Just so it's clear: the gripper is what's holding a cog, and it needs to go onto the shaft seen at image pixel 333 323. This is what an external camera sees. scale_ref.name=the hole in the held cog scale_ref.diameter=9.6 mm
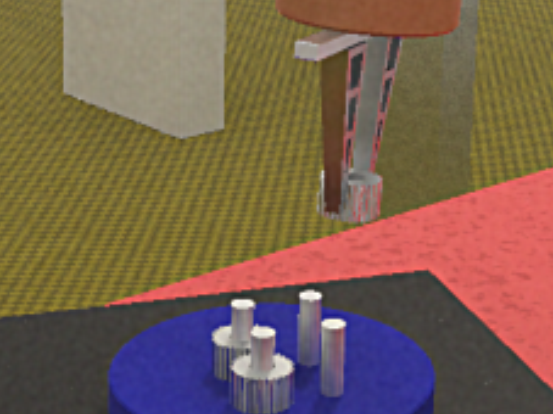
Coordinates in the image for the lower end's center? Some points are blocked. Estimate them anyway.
(347, 212)
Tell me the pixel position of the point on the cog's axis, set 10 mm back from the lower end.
(350, 187)
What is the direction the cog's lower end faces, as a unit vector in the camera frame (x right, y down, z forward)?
[-0.10, 0.97, 0.21]
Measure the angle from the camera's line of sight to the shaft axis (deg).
66
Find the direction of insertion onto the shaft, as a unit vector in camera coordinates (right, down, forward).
[-0.03, 0.97, 0.25]
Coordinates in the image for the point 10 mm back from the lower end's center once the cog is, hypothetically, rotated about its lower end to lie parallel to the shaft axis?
(348, 187)
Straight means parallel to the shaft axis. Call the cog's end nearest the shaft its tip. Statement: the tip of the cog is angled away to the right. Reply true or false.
false
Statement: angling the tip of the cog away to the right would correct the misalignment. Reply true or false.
true
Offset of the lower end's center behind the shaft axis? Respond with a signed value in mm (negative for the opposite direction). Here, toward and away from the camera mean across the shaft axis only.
9.6
